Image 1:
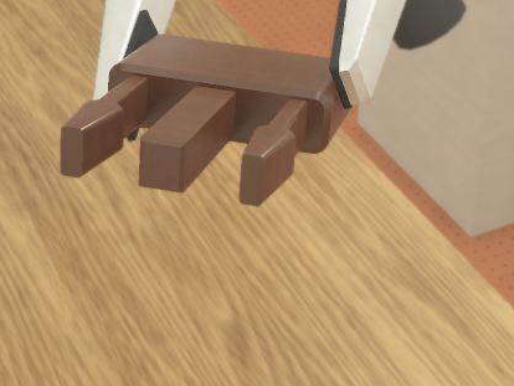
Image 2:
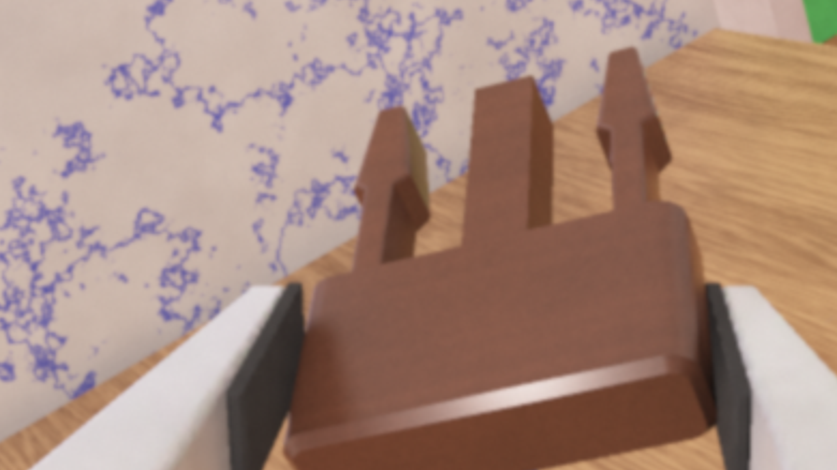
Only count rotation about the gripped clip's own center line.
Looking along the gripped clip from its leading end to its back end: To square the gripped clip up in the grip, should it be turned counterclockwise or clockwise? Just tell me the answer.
Counterclockwise
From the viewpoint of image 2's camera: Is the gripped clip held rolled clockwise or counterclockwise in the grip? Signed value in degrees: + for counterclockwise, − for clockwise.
17.4
